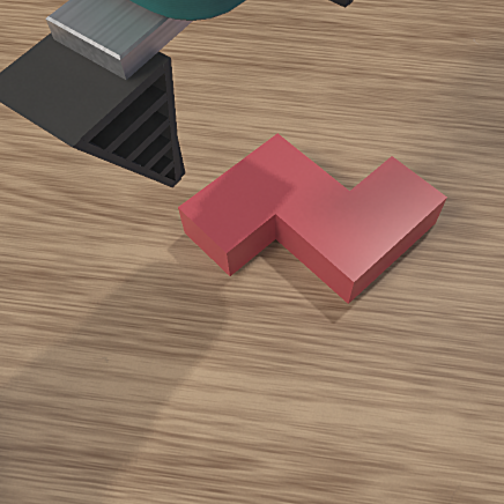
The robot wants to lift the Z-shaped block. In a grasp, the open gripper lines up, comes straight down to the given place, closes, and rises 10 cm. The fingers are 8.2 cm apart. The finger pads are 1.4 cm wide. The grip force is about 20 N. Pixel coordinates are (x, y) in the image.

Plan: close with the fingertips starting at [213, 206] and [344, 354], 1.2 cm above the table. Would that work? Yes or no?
No
